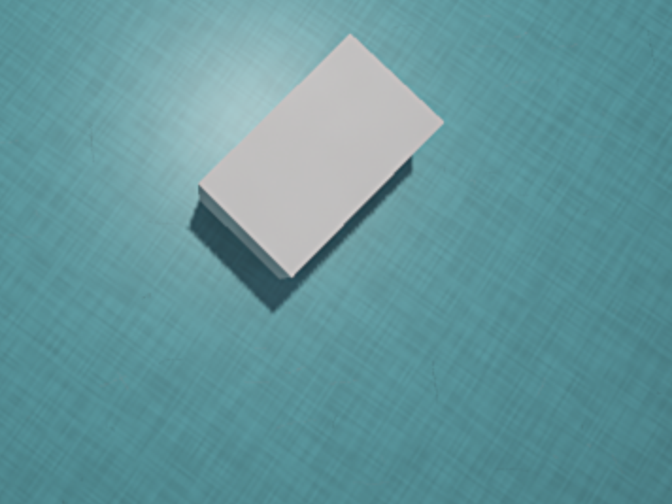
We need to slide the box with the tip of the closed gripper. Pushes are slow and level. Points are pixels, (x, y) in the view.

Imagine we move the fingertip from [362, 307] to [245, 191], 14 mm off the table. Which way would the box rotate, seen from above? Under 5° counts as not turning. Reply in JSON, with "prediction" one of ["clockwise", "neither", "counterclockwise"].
{"prediction": "clockwise"}
